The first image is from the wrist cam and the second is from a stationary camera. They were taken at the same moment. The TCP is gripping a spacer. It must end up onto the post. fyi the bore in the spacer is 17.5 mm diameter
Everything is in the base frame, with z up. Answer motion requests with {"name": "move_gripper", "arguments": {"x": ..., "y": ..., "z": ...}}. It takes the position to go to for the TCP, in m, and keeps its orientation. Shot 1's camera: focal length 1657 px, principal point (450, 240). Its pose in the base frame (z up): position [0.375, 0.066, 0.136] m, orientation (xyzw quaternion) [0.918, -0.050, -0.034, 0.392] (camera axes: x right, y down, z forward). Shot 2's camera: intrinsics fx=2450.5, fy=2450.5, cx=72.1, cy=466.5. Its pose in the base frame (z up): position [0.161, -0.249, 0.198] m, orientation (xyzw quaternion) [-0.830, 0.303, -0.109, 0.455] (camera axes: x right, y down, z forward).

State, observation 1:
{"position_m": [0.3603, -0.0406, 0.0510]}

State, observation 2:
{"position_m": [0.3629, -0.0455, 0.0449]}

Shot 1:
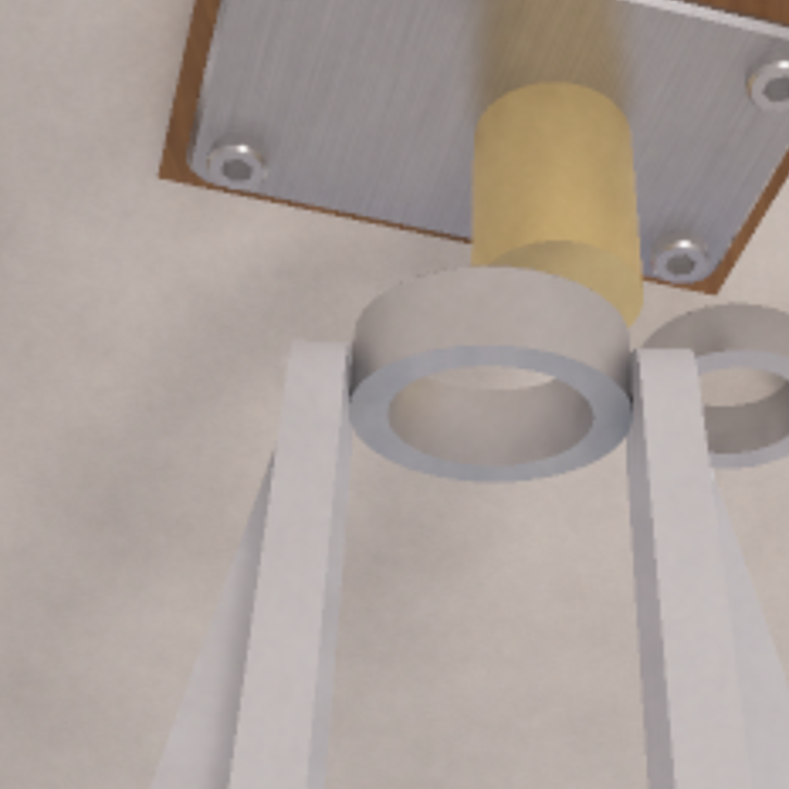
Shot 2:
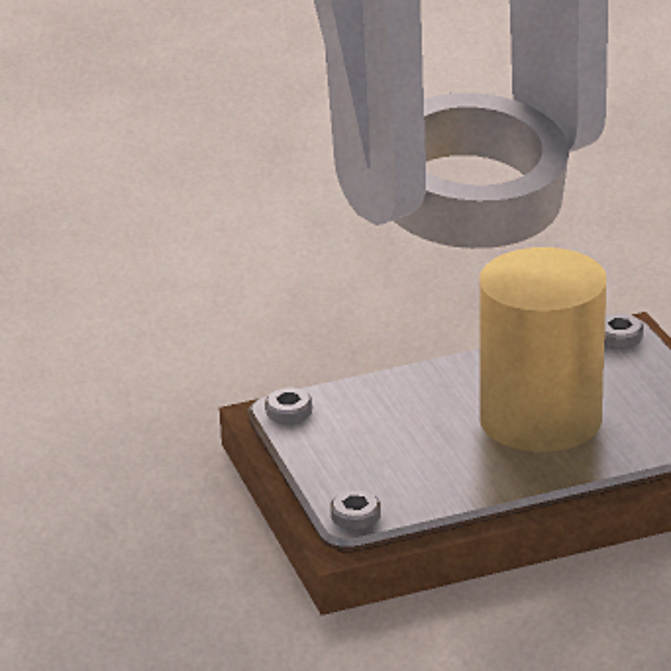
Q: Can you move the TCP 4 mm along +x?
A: {"name": "move_gripper", "arguments": {"x": 0.3669, "y": -0.0455, "z": 0.0449}}
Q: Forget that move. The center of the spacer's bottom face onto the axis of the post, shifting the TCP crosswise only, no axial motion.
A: {"name": "move_gripper", "arguments": {"x": 0.3683, "y": -0.0538, "z": 0.0449}}
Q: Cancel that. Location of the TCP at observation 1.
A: [0.3603, -0.0406, 0.0510]
